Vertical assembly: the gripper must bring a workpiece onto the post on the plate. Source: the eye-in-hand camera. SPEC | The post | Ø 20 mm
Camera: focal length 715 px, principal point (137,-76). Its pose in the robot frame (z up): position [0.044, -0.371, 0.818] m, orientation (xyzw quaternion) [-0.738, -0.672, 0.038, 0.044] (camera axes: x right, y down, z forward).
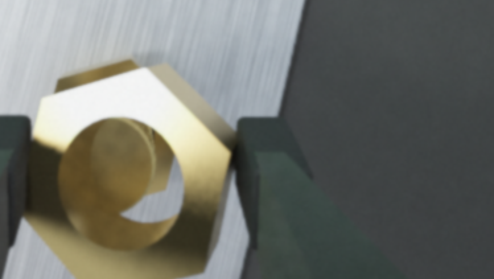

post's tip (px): (105,165)
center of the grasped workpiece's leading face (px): (144,162)
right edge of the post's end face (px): (152,165)
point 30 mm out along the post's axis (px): (97,208)
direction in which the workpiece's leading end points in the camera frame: [0.25, 0.13, 0.96]

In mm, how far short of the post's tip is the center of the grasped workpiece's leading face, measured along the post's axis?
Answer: Can't tell exactly from nearly end-on: roughly 0 to 10 mm. A side view would help.
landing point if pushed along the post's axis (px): (144,154)
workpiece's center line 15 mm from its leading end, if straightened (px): (146,182)

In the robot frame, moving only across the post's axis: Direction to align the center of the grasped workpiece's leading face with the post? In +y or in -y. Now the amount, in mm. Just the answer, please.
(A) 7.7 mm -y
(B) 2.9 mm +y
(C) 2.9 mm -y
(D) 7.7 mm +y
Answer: A

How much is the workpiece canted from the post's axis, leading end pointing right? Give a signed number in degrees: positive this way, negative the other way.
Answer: 14

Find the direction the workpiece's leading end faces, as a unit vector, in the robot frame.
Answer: [0.04, 0.25, -0.97]

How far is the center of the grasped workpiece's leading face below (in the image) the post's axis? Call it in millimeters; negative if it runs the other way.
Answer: -2.1

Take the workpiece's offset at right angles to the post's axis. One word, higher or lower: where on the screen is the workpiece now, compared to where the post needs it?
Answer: higher

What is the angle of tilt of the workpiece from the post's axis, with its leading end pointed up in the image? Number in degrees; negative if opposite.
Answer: -1

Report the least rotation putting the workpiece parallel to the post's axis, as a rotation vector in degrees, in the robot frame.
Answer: [-14, 2, 0]

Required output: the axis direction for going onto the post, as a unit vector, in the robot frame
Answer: [0.00, 0.00, -1.00]
